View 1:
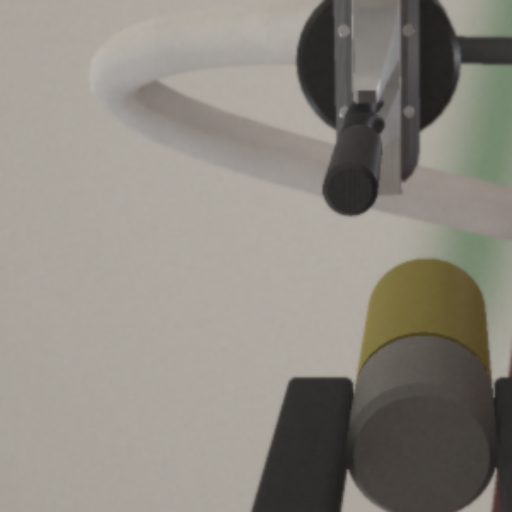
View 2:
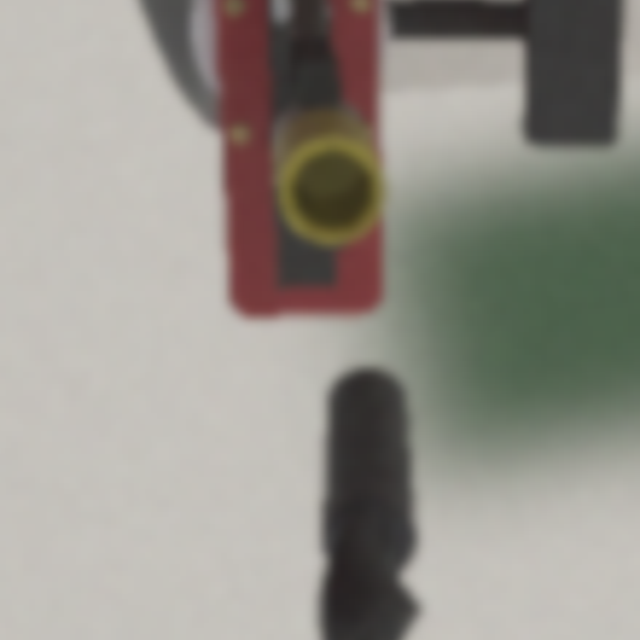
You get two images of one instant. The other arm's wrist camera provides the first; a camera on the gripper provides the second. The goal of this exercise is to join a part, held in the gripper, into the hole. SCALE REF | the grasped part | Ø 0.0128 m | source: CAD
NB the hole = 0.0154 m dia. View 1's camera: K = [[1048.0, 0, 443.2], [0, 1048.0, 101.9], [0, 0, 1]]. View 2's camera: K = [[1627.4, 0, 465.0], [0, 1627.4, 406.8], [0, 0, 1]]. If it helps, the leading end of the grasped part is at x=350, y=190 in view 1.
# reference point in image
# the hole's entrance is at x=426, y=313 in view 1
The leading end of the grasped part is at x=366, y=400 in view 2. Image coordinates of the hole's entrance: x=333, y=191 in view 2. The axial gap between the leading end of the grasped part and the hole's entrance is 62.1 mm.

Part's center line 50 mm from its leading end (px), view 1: x=359, y=145
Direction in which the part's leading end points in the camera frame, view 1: [0.04, 0.17, -0.98]
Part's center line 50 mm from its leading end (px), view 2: x=369, y=552
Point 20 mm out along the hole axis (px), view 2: x=339, y=217
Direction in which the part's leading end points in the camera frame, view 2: [-0.06, -0.39, 0.92]
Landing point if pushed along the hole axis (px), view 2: x=341, y=286
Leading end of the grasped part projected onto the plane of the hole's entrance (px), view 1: x=318, y=306

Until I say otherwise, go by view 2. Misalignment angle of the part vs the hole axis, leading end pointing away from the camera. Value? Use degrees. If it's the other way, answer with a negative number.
-1

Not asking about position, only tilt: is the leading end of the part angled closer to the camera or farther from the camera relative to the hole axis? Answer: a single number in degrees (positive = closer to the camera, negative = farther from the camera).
1

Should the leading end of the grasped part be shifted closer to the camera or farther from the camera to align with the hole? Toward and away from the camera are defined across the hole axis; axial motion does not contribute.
Closer

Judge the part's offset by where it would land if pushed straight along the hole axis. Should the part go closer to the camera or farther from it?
Closer

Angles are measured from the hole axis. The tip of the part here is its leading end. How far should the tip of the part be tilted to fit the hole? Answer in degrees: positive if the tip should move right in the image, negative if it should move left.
-4°

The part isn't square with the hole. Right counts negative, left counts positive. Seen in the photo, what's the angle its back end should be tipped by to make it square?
-4°
